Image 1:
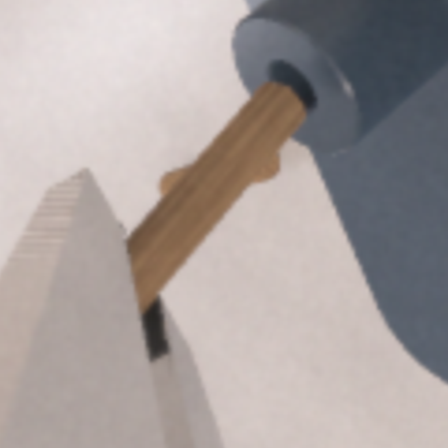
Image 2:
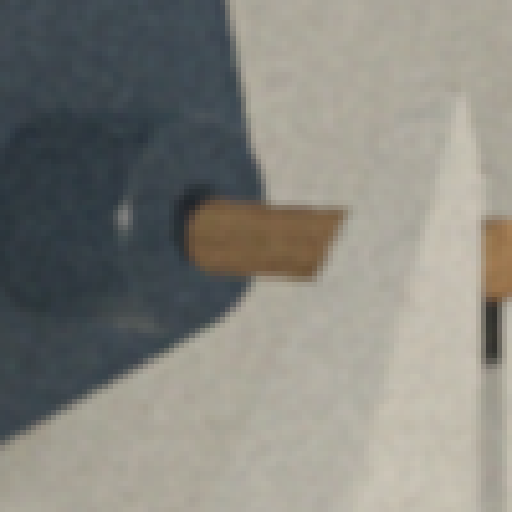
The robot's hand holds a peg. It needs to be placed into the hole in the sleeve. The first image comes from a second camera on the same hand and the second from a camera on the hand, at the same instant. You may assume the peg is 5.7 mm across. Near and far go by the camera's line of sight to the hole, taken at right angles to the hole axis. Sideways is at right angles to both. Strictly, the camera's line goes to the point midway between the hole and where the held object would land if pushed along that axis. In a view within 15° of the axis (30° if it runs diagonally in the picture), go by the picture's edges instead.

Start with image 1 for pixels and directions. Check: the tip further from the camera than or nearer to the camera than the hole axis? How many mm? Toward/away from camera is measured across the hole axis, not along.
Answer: 1.6 mm nearer

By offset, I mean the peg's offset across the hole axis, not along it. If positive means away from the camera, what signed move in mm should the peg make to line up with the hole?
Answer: +1.6 mm

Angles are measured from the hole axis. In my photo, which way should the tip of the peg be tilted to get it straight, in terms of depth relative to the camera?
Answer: Toward the camera

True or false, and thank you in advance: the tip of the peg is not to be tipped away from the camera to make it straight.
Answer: True

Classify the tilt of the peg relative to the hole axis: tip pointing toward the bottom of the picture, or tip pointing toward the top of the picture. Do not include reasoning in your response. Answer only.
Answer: up

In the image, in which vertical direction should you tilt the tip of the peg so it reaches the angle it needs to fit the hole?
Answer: Down
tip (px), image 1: (283, 101)
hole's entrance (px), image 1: (291, 86)
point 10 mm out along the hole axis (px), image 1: (226, 140)
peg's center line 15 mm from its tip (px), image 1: (202, 196)
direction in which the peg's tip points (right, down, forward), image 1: [0.62, -0.59, 0.51]
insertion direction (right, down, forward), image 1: [0.74, -0.53, 0.41]
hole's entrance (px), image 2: (200, 223)
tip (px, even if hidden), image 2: (213, 236)
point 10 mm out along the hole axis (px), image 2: (295, 230)
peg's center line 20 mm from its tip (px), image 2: (385, 250)
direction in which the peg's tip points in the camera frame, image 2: [-0.71, 0.08, 0.70]
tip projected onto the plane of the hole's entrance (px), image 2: (187, 234)
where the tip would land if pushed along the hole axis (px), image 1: (301, 86)
